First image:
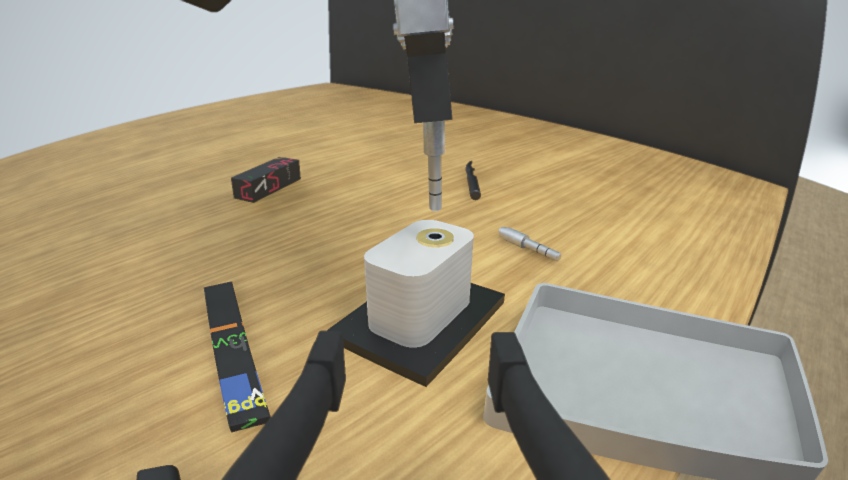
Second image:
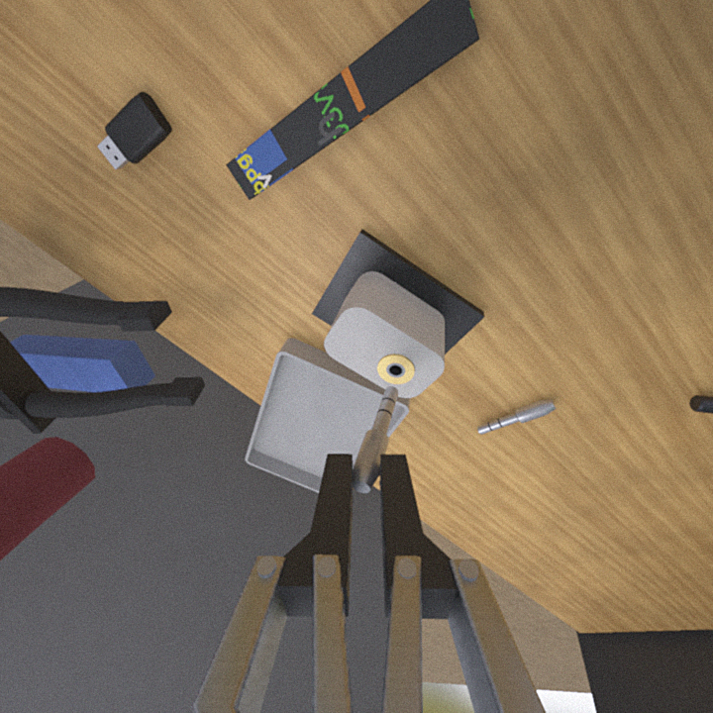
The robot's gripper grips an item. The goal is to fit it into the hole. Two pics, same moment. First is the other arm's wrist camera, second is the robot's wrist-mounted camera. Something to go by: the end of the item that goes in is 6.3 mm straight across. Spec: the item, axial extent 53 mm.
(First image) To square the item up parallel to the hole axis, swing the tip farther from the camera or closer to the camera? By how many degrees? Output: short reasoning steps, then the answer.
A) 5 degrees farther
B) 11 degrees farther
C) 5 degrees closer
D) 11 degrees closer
If it were straight, the item would be seen about 67° from end-on
It's seen about 62° from end-on
Its tail end leans 67 - 62 = 5° closer to the camera, so its tip points farther from the camera
=> C

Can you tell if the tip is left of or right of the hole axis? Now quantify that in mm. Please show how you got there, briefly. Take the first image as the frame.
Tip at [435, 209], hole at [435, 236]
Gap along the axis ≈ 14.7 mm
Pushed straight in, it lands at [435, 236]
Its miss has a component of 0.0 px left
Scale that way ≈ 1.98 px/mm
Offset = 0.0 / 1.98 = 0.0 mm
=> 0.0 mm

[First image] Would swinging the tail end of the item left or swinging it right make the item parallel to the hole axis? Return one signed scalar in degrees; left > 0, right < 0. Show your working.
Tip at [435, 209]
30 mm back along its center line: [434, 152]
If it were straight, that would be at [436, 150]
The difference has a component of 2.4 px left
At about 2.15 px/mm, that's 2.4 / 2.15 = 1.1 mm
Its tail end leans asin(1.1 / 30) = 2° that way, so its tip points right
=> -2
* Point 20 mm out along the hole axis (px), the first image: [436, 199]
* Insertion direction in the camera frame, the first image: [-0.01, 0.90, 0.44]
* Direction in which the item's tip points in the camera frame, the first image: [0.03, 0.86, 0.51]
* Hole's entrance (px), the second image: [395, 370]
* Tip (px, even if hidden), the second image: [392, 390]
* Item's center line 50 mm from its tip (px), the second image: [363, 480]
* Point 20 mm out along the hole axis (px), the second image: [390, 398]
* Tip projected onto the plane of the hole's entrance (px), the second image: [396, 370]

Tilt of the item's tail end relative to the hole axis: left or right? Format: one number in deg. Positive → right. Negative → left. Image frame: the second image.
-5

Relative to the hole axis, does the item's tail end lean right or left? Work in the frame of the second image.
Left
